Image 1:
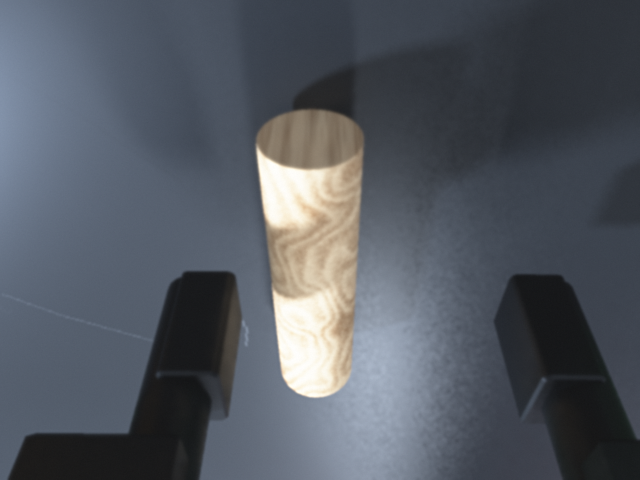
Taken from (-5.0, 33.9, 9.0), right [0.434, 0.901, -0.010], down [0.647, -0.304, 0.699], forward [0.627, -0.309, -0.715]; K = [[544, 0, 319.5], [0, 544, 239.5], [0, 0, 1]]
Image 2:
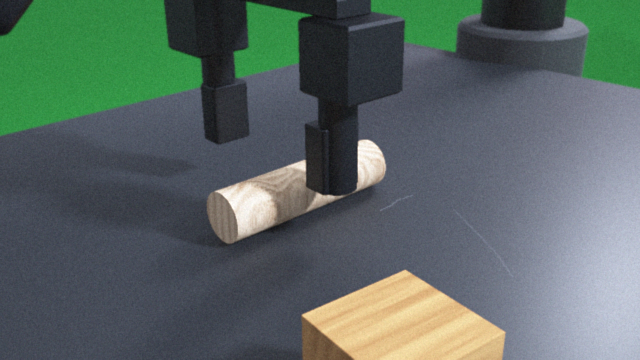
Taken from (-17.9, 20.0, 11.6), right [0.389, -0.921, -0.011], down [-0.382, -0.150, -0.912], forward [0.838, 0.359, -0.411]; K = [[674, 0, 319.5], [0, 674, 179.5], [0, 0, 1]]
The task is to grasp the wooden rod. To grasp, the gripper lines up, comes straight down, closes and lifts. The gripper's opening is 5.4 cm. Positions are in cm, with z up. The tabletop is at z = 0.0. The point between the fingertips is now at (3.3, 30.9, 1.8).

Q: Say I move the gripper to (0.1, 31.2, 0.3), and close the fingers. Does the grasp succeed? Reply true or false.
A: true

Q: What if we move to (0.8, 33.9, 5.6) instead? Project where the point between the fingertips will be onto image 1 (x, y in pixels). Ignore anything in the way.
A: (547, 356)

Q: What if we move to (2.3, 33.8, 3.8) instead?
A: (526, 308)
